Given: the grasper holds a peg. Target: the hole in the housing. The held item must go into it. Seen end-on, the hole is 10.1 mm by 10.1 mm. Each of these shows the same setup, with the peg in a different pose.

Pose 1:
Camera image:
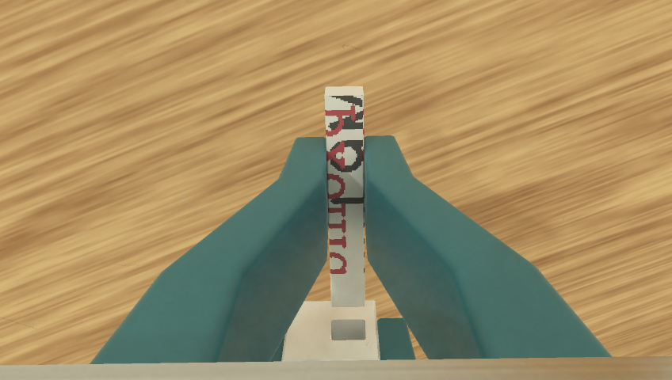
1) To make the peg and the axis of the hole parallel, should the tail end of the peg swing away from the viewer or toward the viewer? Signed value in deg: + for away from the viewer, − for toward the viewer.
0

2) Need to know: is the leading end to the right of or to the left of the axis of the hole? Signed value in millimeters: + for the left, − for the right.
0.0

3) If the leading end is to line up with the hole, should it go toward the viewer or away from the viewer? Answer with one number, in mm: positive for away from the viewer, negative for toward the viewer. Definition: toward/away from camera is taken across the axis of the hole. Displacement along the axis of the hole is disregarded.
0.0

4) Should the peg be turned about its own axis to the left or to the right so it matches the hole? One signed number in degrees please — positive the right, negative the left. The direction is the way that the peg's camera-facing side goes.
0

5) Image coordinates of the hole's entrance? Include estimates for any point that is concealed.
(348, 329)

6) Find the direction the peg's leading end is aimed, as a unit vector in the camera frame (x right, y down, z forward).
[0.02, 0.92, 0.39]

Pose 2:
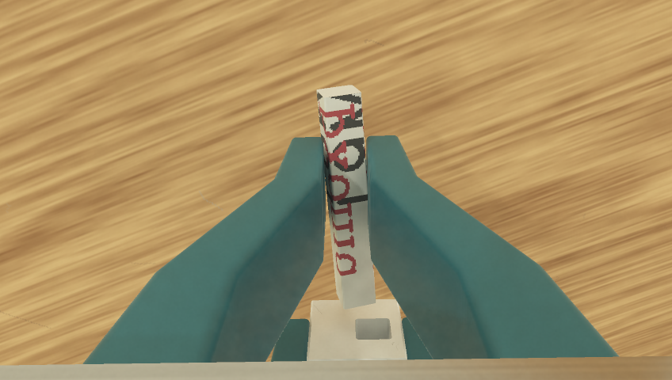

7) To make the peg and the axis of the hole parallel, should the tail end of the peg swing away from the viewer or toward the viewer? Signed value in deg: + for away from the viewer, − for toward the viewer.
0

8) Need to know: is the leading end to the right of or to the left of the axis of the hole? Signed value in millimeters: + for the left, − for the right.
4.9

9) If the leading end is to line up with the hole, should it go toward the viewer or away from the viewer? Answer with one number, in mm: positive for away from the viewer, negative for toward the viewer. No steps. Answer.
-2.1

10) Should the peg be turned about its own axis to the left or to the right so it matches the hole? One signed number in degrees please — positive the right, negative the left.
-14

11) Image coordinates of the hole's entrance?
(373, 328)

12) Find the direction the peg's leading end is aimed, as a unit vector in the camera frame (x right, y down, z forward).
[0.09, 0.92, 0.38]

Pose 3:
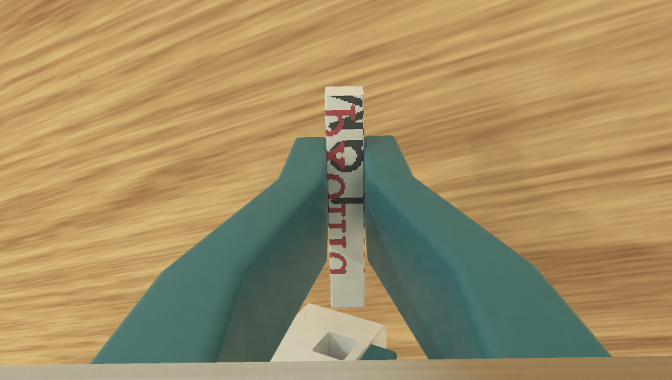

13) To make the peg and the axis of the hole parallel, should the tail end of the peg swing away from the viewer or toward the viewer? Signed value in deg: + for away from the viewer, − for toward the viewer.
0

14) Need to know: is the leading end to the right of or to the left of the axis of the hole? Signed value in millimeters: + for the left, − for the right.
-3.8

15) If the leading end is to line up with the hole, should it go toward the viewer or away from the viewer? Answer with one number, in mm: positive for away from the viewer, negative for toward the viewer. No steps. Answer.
-6.2

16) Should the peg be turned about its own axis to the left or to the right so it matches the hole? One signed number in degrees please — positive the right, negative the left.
-28

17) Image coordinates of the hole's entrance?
(335, 345)

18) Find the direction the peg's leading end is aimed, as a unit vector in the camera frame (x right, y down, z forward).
[0.02, 0.92, 0.39]

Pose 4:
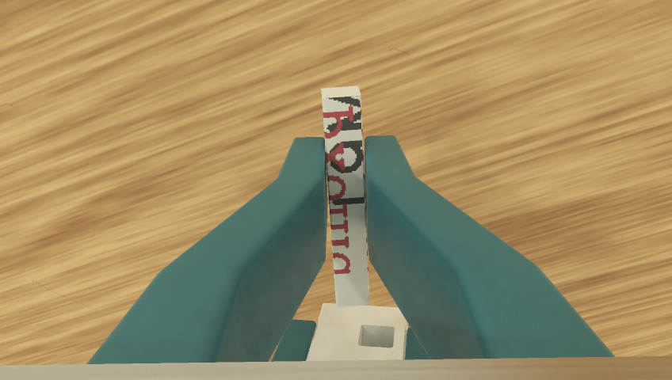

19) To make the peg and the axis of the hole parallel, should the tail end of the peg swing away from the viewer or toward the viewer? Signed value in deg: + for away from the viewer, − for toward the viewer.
1

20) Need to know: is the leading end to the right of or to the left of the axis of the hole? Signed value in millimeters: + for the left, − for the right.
7.0

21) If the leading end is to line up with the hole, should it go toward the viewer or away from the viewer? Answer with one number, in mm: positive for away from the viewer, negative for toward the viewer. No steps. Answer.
-2.1

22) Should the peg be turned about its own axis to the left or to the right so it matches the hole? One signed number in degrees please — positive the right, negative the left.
-11

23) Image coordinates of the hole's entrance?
(376, 336)

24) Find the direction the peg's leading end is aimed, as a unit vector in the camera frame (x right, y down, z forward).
[0.06, 0.91, 0.41]

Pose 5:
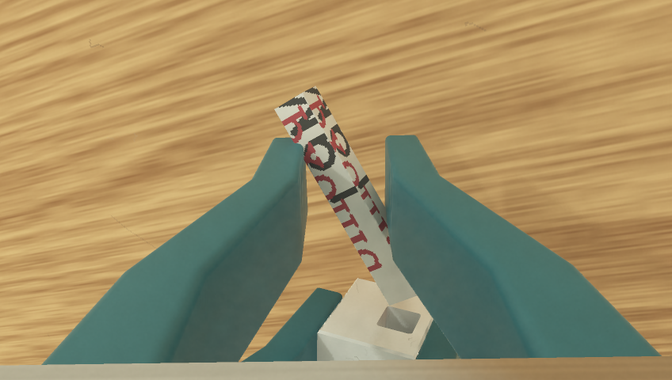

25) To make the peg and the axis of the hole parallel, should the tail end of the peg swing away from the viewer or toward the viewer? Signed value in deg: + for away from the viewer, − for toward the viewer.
-10

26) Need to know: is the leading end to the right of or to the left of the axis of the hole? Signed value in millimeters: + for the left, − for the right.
-1.7

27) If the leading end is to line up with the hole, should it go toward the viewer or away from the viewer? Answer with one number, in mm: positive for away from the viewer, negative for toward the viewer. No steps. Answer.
-0.3

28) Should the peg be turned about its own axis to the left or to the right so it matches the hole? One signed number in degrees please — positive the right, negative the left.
-3

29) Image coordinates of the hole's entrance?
(399, 319)

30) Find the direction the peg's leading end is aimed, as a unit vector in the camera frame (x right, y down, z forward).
[0.50, 0.86, 0.14]

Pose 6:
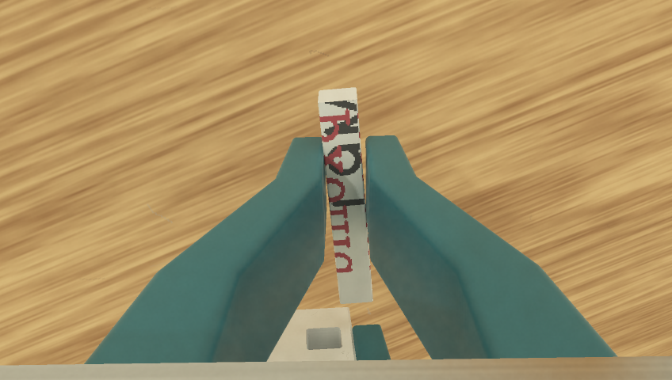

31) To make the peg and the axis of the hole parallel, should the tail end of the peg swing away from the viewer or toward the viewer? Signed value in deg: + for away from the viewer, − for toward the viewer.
4

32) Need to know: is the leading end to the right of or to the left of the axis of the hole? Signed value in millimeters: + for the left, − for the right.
-9.7

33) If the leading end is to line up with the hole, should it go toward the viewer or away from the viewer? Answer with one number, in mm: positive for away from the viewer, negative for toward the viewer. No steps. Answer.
-5.1

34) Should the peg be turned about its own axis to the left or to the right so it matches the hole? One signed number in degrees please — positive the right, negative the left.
4

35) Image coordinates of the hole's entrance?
(323, 338)

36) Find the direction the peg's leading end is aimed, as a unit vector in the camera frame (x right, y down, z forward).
[0.09, 0.88, 0.46]

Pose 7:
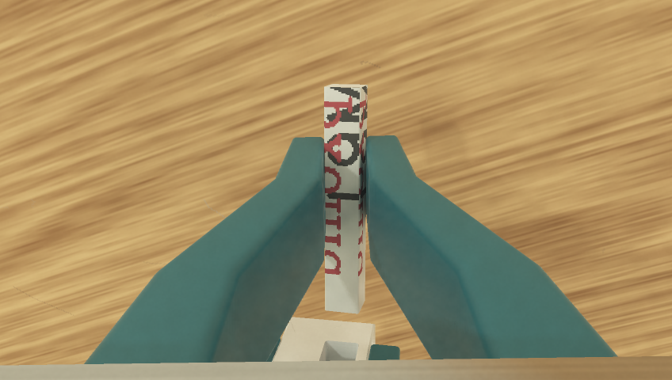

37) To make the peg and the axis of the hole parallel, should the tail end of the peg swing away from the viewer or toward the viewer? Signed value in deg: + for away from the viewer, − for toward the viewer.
-9

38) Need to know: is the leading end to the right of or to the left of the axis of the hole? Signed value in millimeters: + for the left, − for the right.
-2.0

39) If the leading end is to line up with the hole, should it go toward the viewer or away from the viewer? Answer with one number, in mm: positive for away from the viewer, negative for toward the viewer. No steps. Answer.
0.5

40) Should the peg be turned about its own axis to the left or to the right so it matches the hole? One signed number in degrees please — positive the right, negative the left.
3

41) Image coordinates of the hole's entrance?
(339, 352)

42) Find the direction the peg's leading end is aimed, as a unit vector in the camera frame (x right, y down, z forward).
[0.00, 0.97, 0.25]

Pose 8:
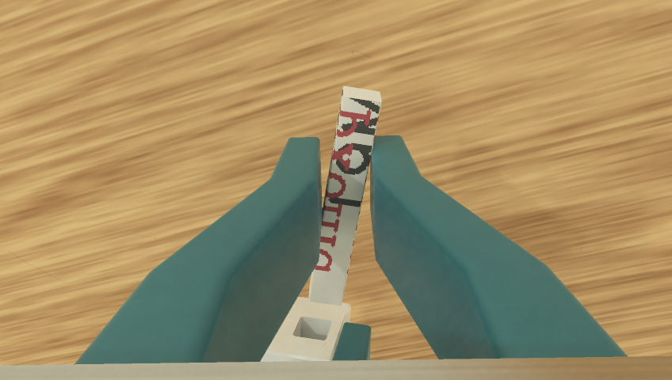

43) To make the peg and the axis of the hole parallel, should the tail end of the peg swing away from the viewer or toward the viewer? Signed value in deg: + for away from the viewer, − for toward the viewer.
2

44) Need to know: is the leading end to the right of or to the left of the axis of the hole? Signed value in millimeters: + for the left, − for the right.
-3.5

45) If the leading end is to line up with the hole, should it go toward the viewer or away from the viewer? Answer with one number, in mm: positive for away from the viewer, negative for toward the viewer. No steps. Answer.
2.6

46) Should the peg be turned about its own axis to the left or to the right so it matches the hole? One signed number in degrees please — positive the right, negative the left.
-11

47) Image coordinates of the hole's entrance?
(312, 328)

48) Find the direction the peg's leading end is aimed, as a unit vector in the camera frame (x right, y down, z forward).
[-0.16, 0.89, 0.42]
